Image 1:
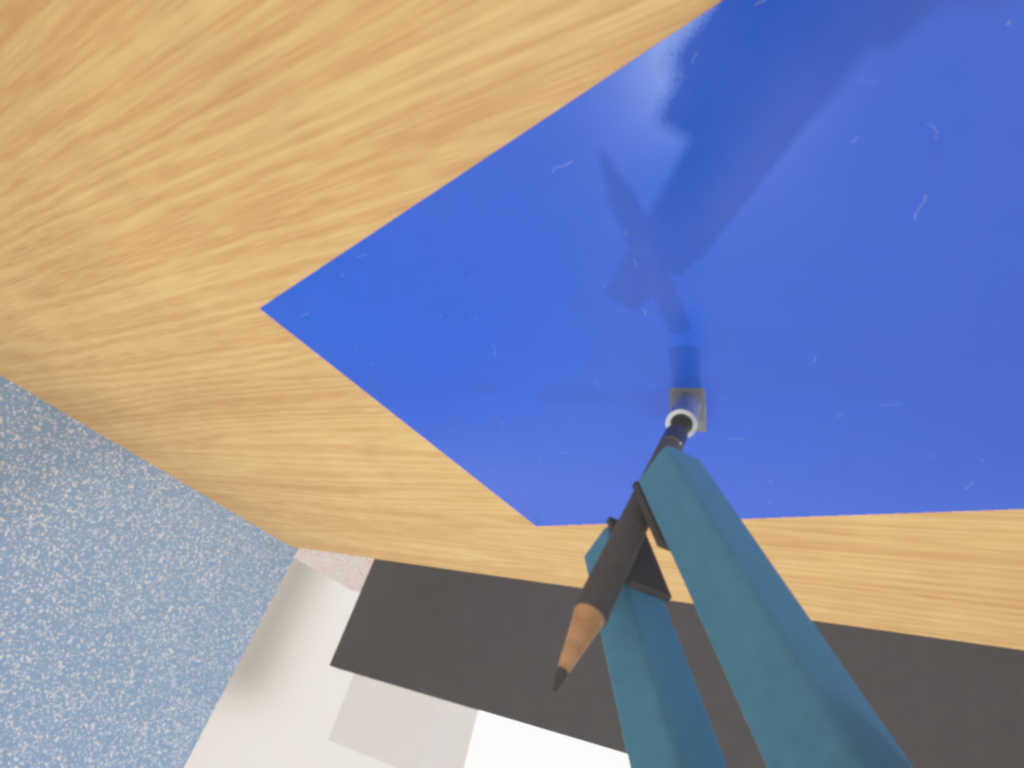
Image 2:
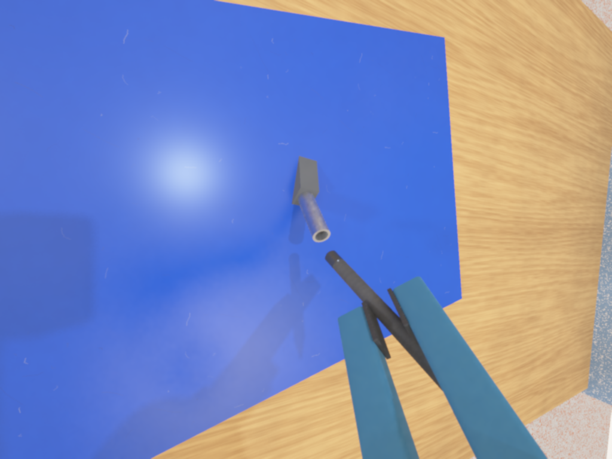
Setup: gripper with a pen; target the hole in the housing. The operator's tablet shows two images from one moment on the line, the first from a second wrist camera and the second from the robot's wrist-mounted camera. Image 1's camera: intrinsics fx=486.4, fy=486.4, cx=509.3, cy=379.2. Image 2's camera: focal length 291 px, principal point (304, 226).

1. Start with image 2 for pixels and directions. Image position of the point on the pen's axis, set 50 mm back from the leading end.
(389, 319)

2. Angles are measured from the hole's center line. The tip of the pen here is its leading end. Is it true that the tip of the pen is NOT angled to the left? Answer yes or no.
no

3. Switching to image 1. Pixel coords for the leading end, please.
(676, 433)

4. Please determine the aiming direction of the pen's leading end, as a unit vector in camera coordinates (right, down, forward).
[0.49, -0.39, 0.78]

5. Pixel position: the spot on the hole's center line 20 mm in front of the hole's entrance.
(676, 438)

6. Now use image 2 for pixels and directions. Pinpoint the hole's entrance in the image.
(321, 235)

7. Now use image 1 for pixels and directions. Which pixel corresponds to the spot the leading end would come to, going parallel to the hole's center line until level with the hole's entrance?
(680, 423)

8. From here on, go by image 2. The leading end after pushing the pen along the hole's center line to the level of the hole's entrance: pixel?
(321, 236)

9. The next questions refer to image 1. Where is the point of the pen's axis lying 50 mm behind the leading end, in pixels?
(634, 521)

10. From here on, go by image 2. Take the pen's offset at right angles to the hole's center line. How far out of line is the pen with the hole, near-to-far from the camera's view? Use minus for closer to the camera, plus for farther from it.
+0.6 mm

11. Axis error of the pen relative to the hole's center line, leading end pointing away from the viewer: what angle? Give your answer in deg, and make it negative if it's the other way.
4

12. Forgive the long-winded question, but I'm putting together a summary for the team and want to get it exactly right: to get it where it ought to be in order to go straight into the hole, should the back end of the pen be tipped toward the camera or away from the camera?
Away

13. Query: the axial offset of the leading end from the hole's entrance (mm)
14.7 mm

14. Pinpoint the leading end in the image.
(329, 254)

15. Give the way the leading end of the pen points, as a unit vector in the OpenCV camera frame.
[-0.49, -0.52, 0.70]

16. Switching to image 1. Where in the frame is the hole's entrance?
(681, 424)

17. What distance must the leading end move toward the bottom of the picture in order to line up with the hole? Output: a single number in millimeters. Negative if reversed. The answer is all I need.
0.4
